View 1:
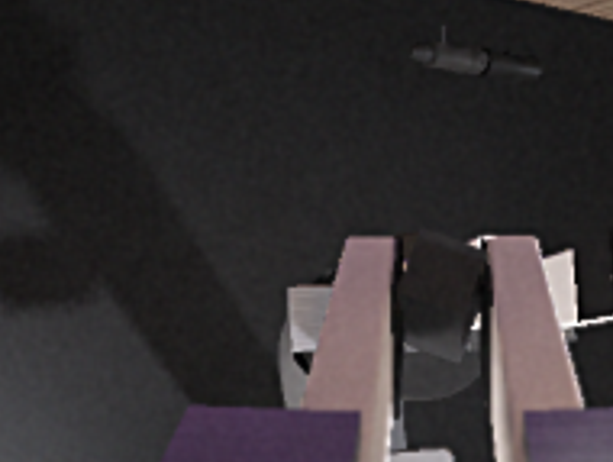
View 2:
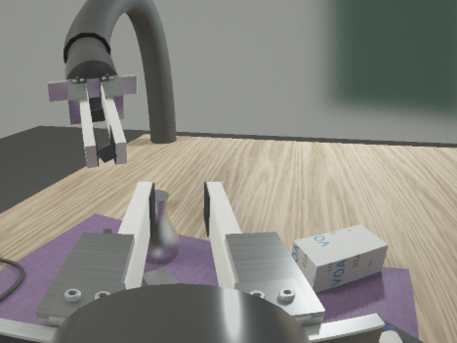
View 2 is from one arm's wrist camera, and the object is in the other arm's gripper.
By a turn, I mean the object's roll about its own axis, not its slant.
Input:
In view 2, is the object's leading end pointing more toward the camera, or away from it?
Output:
toward
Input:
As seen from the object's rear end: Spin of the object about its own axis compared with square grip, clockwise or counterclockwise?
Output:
clockwise
